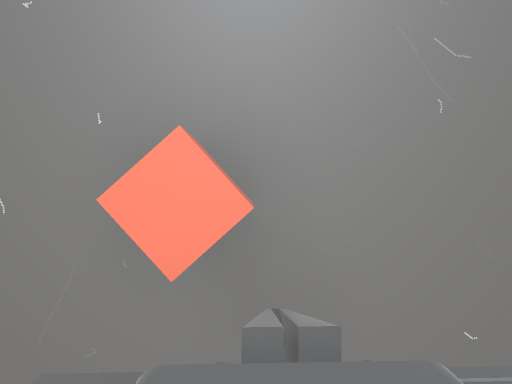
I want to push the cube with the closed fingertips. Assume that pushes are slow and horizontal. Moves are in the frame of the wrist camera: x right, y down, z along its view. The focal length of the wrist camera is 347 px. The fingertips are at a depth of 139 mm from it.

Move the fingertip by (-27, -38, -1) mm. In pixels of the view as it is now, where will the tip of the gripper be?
(207, 227)

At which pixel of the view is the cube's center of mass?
(185, 201)

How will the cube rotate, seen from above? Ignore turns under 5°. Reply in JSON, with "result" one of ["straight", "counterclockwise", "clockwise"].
{"result": "straight"}

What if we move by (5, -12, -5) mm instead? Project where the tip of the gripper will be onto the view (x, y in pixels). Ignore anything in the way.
(288, 297)

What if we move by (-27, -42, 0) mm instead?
(208, 218)

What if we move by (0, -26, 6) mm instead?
(274, 255)
